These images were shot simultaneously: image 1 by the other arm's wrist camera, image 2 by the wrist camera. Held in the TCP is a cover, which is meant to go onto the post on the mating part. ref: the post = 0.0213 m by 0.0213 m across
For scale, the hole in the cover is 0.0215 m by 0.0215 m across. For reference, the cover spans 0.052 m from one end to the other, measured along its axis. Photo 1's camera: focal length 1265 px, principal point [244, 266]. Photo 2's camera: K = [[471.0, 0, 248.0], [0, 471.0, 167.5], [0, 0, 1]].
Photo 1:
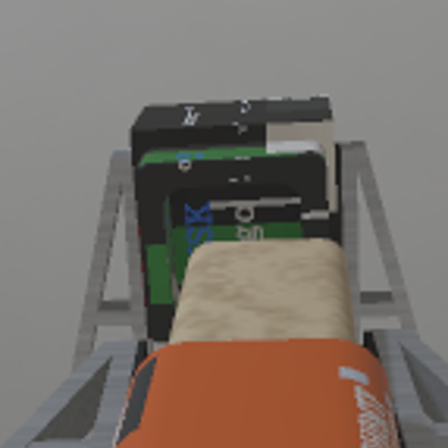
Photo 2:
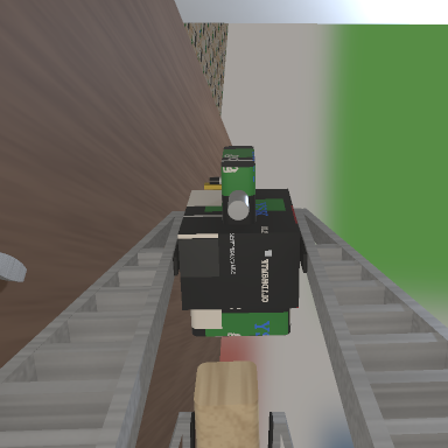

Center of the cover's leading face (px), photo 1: [235, 251]
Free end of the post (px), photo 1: [269, 314]
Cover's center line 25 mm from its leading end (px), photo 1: [240, 212]
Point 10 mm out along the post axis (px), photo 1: [270, 290]
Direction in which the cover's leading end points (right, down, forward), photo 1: [-0.03, 0.29, -0.96]
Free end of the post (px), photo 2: [226, 381]
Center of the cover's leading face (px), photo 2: [241, 308]
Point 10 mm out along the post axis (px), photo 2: [225, 356]
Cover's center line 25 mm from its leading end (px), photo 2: [240, 238]
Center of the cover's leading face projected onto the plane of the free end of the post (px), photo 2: [243, 381]
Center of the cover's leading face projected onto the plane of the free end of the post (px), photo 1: [226, 316]
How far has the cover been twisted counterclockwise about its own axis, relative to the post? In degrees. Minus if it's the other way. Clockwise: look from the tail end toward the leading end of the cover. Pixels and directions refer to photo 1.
-1
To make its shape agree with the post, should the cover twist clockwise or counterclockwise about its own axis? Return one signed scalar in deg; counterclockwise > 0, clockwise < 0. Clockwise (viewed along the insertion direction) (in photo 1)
1
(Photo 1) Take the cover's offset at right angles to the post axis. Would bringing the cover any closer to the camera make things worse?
No
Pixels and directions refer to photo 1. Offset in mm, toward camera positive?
-1 mm
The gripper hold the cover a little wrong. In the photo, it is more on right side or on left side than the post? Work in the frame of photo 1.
Left side
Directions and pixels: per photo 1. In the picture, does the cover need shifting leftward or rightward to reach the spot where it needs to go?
It needs shifting rightward.
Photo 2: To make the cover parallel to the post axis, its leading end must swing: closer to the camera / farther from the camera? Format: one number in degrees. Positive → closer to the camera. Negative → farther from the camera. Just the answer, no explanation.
2
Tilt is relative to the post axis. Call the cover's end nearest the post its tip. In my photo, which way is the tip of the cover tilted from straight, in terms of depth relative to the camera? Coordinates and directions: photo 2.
Away from the camera
